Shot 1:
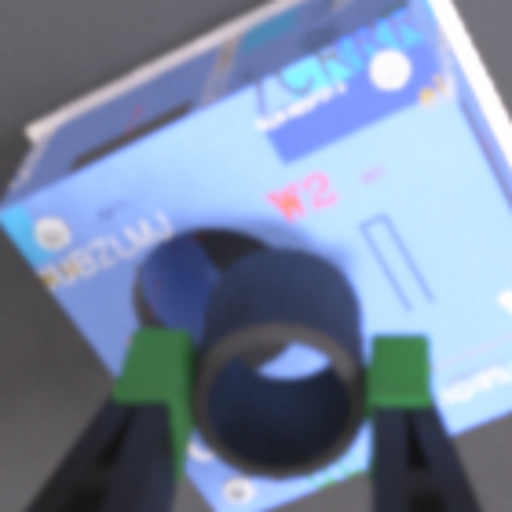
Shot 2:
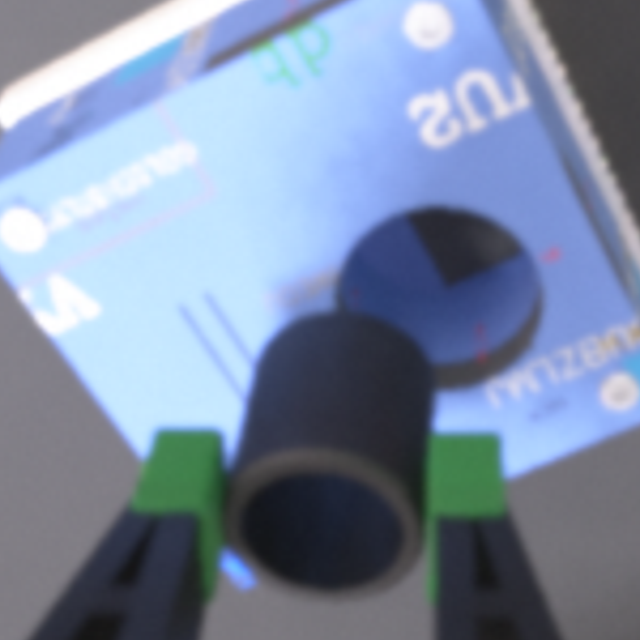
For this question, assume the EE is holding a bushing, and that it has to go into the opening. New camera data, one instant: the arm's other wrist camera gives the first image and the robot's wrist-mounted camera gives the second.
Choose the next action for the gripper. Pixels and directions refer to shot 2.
Swing the bushing's rear end 7° toward the camera, pivoting on its leading end. Move the bushing 9.7 mm right and 5.1 mm toward the camera. Then slide it straight in.
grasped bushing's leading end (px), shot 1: (285, 320)
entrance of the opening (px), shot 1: (218, 303)
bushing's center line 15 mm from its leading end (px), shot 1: (281, 373)
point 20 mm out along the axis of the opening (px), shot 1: (200, 385)
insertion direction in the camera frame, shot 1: [0.00, -0.54, 0.84]
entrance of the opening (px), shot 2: (439, 302)
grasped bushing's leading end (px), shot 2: (345, 386)
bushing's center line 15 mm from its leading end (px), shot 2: (330, 476)
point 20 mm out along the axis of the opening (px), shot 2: (437, 393)
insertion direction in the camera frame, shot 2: [0.00, -0.55, 0.83]
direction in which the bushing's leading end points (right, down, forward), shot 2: [0.04, -0.64, 0.77]
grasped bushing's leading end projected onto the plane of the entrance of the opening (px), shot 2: (351, 335)
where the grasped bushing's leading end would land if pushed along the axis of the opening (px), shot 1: (290, 277)

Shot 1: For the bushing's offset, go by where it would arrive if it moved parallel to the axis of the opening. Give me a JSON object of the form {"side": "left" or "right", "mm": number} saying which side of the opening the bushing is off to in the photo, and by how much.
{"side": "right", "mm": 9.0}

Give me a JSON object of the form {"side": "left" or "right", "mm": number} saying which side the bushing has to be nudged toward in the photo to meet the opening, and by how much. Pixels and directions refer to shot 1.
{"side": "left", "mm": 9.0}
